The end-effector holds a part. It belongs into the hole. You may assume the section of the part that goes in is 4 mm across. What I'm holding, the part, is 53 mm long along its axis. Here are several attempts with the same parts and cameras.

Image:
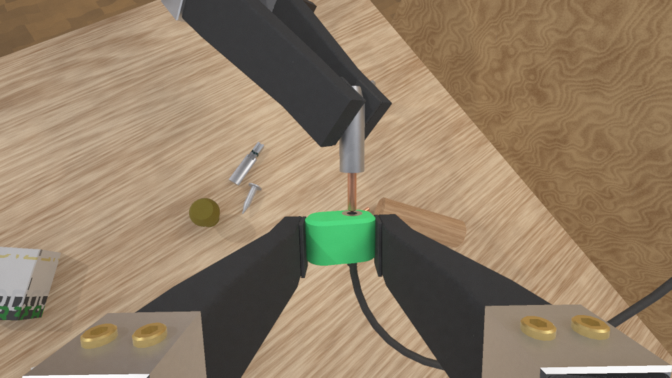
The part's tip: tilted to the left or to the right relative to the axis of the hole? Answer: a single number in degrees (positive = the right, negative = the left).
0
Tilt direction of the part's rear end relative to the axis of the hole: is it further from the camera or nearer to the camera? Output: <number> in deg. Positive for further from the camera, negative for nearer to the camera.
0
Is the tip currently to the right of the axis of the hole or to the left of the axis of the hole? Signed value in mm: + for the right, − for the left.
0
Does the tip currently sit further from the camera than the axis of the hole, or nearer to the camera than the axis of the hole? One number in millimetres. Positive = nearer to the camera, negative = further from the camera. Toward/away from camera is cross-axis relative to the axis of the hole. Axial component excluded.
0
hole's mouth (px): (352, 213)
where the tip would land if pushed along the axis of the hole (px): (352, 213)

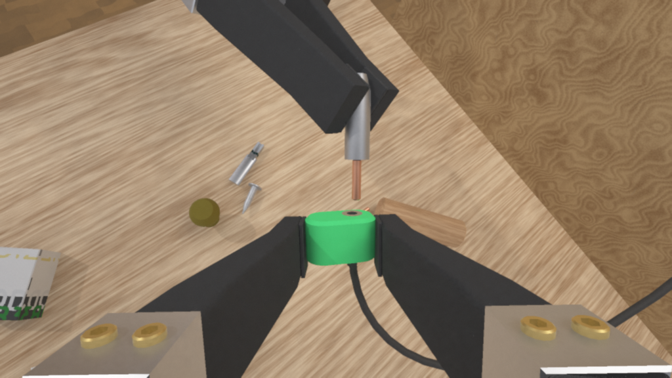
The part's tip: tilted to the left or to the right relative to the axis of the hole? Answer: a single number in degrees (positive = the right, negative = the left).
-1
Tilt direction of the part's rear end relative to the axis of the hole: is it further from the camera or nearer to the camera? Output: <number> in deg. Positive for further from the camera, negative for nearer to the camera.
4
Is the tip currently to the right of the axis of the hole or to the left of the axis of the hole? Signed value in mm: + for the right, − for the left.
2
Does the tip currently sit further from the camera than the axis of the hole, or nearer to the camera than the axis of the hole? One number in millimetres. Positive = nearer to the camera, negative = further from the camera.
1
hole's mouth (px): (352, 213)
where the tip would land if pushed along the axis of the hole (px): (356, 213)

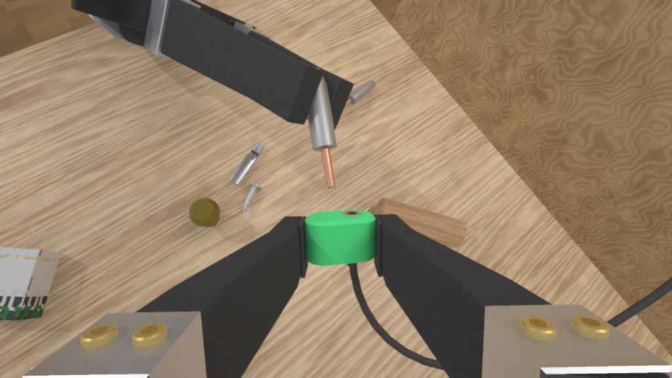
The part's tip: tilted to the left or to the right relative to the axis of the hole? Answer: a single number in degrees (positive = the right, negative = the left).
9
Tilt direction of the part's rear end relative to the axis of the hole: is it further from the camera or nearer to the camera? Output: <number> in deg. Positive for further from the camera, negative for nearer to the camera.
16
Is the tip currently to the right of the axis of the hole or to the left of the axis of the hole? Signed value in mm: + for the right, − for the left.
-9
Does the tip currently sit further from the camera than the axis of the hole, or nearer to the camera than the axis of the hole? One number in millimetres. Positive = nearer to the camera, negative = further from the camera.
3
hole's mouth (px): (352, 213)
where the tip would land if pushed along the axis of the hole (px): (331, 215)

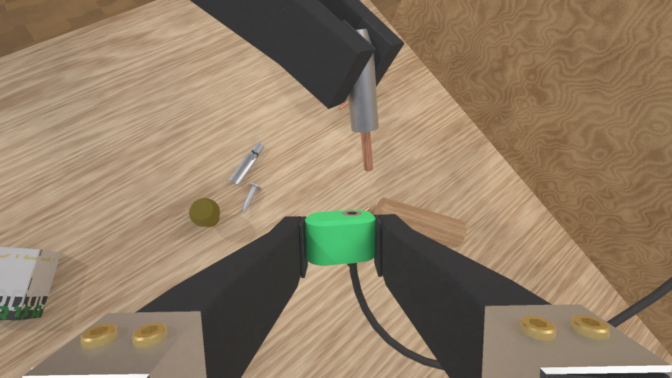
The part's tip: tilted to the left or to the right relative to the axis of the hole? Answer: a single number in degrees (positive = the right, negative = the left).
5
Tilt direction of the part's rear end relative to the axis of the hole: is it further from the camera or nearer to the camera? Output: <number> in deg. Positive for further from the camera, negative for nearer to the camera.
-14
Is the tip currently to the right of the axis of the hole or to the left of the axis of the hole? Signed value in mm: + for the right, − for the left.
7
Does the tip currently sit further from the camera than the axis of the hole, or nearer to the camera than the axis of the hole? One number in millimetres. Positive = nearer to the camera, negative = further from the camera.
5
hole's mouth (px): (352, 213)
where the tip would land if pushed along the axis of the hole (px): (368, 216)

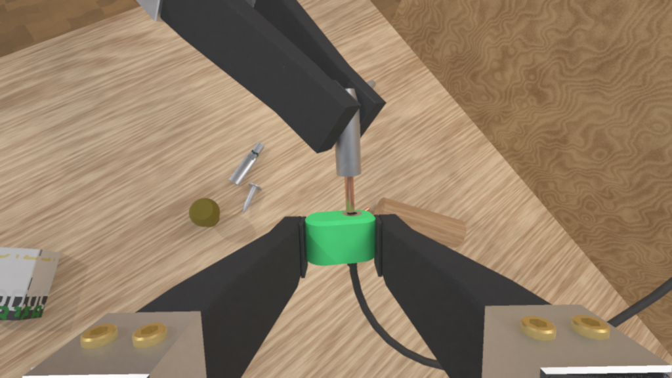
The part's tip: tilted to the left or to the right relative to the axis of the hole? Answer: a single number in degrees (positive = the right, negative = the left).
2
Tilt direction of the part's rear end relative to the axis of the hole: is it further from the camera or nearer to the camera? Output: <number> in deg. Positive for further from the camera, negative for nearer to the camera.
-5
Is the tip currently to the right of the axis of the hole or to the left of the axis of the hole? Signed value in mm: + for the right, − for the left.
-1
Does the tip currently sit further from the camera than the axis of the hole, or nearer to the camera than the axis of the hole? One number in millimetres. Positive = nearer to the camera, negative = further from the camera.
-1
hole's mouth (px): (352, 213)
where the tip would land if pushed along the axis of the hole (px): (350, 212)

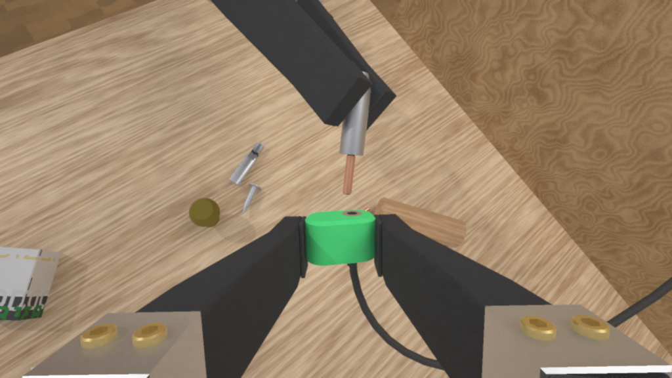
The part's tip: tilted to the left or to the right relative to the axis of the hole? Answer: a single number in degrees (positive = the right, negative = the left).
-7
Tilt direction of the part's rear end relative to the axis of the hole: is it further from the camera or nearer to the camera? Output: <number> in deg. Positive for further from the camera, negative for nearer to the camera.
7
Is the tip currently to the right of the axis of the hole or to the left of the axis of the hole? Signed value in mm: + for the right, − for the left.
-2
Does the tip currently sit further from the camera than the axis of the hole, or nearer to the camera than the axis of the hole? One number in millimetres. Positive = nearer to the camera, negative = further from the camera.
-2
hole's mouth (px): (352, 213)
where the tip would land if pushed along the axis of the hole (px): (346, 212)

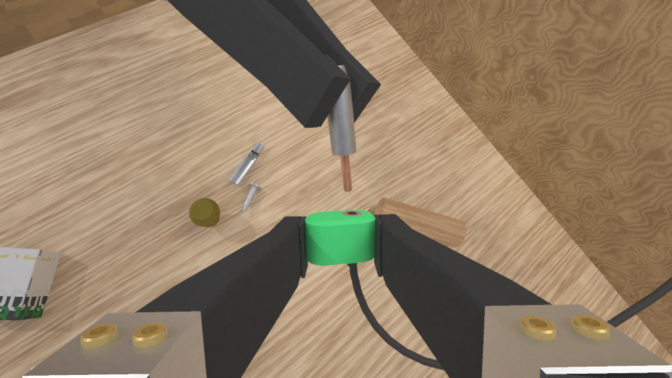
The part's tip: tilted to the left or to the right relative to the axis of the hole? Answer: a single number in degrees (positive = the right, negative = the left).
5
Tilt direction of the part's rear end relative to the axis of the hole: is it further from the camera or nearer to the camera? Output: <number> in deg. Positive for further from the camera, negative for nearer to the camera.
-8
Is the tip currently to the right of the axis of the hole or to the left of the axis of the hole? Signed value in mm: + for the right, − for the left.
-2
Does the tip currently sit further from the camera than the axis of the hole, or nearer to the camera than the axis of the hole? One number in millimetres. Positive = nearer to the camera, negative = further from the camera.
-3
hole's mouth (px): (352, 213)
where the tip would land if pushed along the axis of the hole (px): (348, 211)

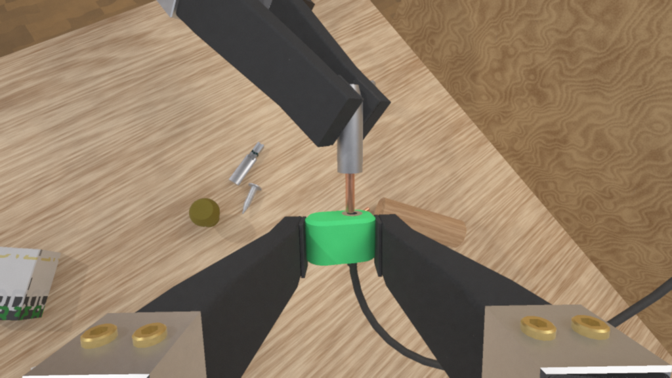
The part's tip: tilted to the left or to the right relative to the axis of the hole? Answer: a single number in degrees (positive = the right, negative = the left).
0
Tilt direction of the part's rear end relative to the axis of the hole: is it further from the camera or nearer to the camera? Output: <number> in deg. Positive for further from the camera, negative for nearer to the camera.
0
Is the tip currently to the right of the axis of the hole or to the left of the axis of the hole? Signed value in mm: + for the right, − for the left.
-1
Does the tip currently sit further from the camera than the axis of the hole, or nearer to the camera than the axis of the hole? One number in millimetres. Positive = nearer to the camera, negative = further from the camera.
3
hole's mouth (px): (352, 213)
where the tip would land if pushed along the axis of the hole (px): (350, 215)
